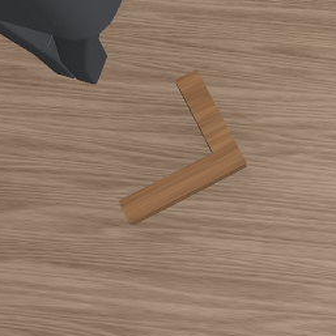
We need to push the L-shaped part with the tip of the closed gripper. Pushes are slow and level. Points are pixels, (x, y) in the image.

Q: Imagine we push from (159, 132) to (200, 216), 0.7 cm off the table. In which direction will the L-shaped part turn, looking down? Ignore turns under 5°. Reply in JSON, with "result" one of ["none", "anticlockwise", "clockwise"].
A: {"result": "anticlockwise"}
